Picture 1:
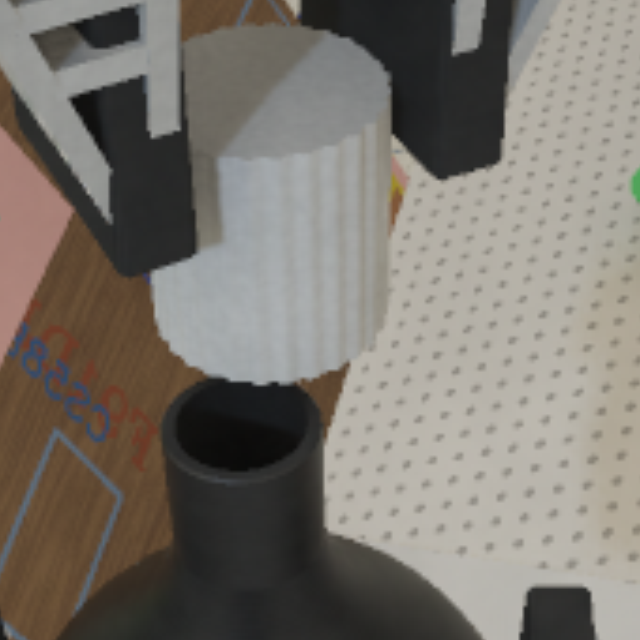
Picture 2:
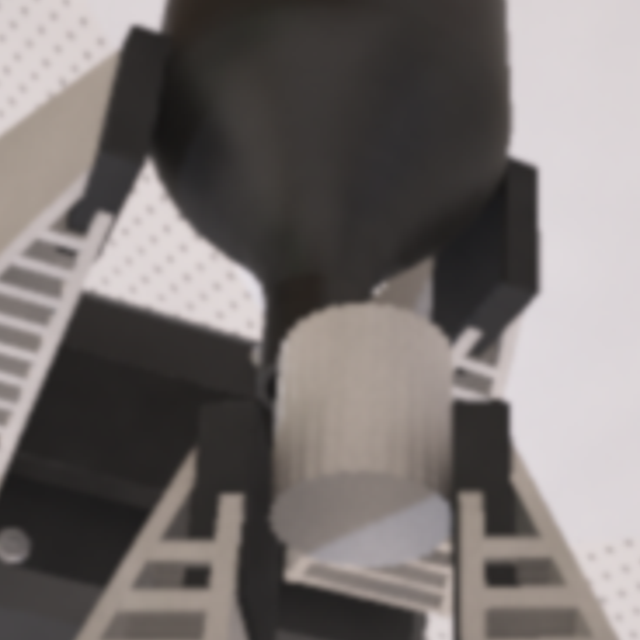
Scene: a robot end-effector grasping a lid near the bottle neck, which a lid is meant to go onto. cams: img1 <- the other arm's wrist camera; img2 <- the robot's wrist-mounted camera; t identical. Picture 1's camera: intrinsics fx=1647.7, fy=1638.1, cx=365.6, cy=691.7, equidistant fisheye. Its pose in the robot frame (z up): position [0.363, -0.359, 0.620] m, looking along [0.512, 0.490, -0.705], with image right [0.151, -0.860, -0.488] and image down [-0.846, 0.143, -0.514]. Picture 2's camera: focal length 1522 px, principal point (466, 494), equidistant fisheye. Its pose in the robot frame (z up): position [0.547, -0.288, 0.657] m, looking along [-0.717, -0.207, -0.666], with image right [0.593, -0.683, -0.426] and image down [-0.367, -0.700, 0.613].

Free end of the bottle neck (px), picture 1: (241, 423)
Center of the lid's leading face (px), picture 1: (271, 306)
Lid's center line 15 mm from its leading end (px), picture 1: (263, 131)
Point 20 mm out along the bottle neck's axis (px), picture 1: (224, 182)
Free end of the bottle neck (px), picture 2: (310, 391)
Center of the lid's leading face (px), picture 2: (366, 358)
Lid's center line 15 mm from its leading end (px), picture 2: (362, 489)
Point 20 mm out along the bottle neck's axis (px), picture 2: (301, 562)
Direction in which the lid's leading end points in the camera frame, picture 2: [-0.01, -0.84, 0.55]
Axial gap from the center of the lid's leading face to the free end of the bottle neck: 2.1 mm
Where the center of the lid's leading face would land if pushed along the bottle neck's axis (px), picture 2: (367, 341)
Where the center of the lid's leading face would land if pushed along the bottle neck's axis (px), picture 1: (272, 328)

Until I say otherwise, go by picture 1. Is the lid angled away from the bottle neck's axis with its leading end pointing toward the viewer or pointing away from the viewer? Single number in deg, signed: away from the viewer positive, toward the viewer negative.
0

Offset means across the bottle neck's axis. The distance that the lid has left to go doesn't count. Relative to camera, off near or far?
Far

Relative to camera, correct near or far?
Near
